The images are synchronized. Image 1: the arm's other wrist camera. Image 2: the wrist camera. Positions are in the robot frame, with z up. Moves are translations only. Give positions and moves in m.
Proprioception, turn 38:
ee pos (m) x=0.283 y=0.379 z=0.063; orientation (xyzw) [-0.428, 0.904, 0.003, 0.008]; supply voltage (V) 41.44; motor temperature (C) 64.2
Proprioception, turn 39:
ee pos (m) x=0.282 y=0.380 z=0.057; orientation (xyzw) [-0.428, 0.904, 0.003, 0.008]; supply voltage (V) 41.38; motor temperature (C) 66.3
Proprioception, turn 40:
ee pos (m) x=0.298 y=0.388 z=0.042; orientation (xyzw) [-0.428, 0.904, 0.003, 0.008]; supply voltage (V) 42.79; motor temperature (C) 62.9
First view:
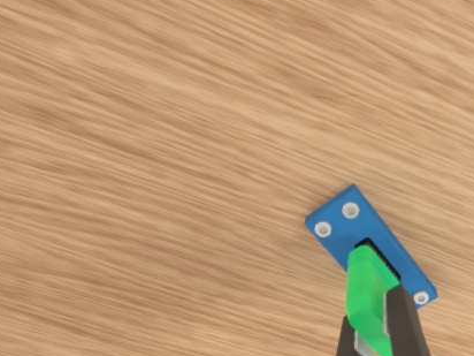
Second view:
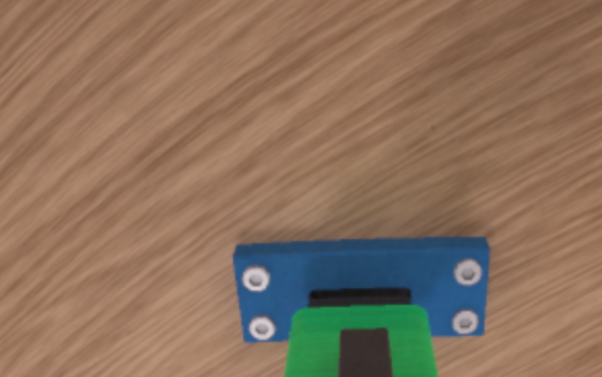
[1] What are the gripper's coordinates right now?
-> x=0.298 y=0.388 z=0.042
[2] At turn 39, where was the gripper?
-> x=0.282 y=0.380 z=0.057
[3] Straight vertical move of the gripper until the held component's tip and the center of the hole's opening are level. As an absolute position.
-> x=0.298 y=0.388 z=0.038
